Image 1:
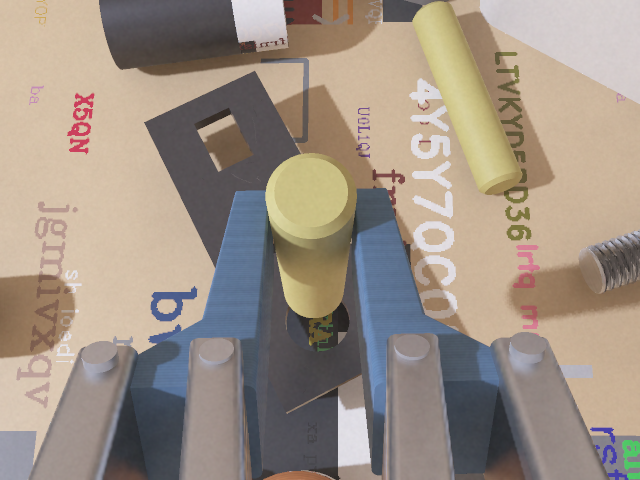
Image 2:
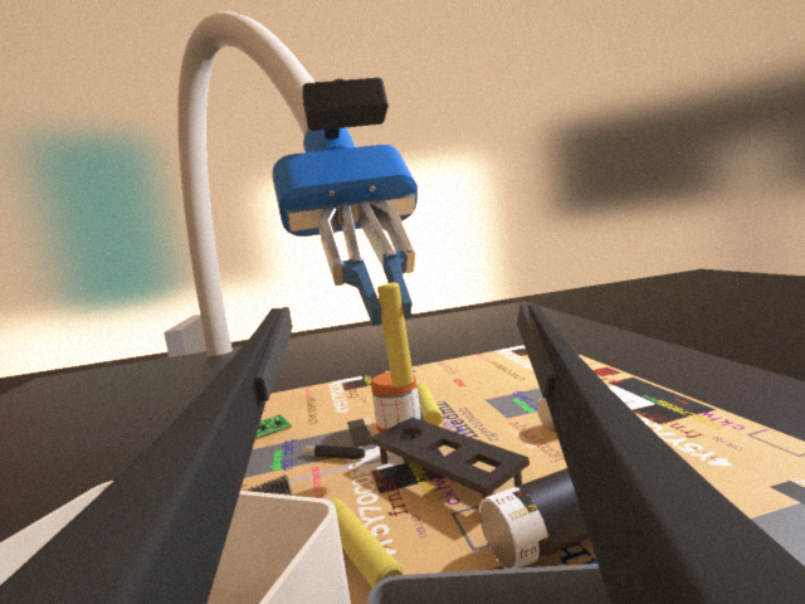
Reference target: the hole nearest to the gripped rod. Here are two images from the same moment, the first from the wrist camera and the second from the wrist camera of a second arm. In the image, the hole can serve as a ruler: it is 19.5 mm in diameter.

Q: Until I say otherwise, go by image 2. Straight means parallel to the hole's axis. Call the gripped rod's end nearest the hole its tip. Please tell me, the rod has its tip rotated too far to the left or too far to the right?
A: Too far to the right.
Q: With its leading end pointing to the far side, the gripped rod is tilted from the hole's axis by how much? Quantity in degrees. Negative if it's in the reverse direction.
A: 0
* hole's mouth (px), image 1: (317, 319)
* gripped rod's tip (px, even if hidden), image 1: (313, 289)
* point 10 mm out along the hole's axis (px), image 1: (316, 312)
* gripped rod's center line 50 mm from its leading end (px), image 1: (312, 231)
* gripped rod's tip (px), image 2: (403, 383)
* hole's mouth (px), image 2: (409, 433)
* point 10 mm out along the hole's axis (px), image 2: (408, 420)
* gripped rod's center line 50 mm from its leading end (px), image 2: (392, 314)
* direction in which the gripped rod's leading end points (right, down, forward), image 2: [0.15, 0.98, 0.16]
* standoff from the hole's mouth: 38 mm
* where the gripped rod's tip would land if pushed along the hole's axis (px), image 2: (409, 434)
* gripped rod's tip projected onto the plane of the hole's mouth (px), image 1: (318, 318)
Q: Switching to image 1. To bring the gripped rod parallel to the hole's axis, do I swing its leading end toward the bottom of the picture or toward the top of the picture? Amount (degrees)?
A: 0°
